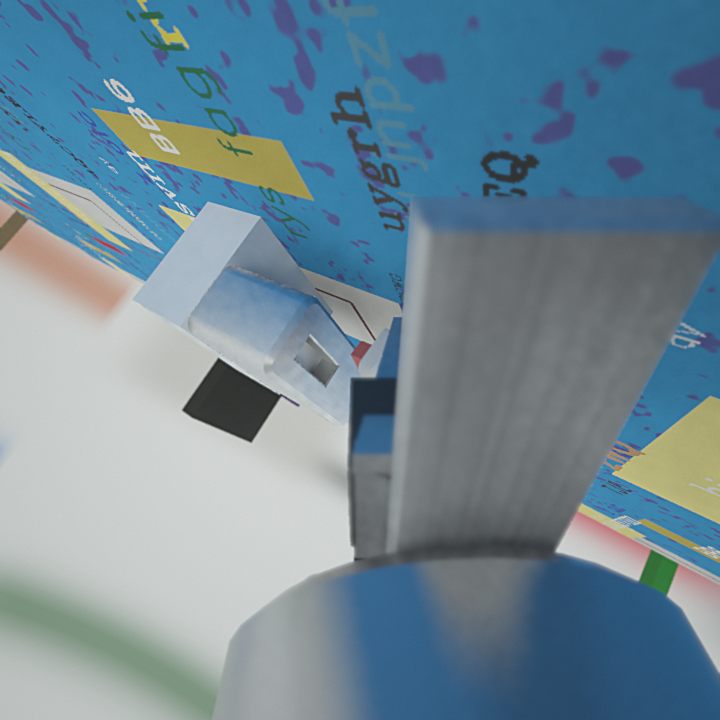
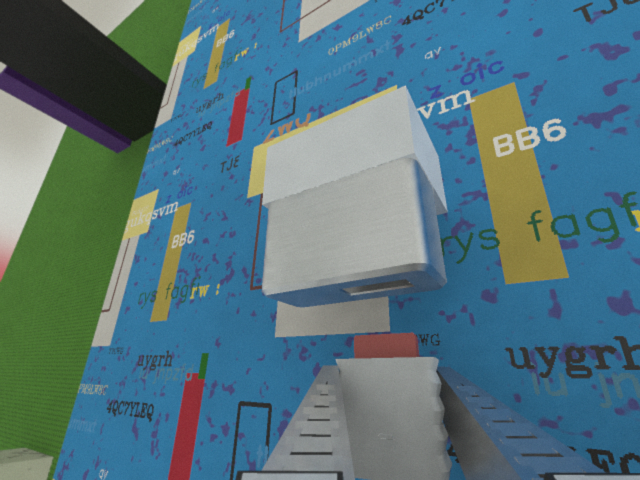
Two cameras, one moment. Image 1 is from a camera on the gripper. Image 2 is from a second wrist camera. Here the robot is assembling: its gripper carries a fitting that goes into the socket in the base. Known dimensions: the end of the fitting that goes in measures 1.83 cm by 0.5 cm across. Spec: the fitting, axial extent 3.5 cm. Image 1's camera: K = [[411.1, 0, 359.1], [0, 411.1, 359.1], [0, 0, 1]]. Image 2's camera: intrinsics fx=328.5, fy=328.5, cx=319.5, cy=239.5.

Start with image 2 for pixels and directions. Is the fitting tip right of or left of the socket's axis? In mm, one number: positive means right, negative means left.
1.9
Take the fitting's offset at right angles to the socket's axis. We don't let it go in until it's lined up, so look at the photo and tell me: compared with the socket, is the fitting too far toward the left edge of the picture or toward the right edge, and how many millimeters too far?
Toward the right edge, 1.9 mm
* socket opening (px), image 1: (318, 362)
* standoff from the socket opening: 13.4 mm
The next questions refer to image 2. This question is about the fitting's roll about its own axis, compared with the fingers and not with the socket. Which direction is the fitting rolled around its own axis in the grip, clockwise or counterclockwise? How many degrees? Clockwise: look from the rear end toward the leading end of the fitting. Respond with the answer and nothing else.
25 deg counterclockwise
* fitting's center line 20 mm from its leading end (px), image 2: (390, 409)
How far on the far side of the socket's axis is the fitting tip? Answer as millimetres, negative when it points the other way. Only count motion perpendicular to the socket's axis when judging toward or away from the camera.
5.1
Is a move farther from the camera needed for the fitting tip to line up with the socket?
no
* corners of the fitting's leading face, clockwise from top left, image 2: (355, 335), (412, 332), (415, 334), (359, 337)
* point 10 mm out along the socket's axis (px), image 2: (377, 321)
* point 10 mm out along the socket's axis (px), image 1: (344, 375)
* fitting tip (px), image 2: (385, 335)
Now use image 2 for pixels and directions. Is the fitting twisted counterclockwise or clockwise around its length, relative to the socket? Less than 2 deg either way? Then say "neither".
clockwise
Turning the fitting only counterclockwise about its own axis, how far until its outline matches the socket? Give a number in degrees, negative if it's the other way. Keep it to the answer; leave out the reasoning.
8
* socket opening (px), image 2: (375, 288)
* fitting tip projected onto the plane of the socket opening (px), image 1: (328, 347)
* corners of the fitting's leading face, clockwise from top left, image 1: (360, 341), (375, 373), (366, 385), (350, 354)
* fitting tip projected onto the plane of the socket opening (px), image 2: (382, 292)
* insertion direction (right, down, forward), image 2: [0.01, -0.91, 0.41]
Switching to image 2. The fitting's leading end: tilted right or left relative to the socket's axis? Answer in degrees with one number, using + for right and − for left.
0
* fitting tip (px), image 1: (363, 364)
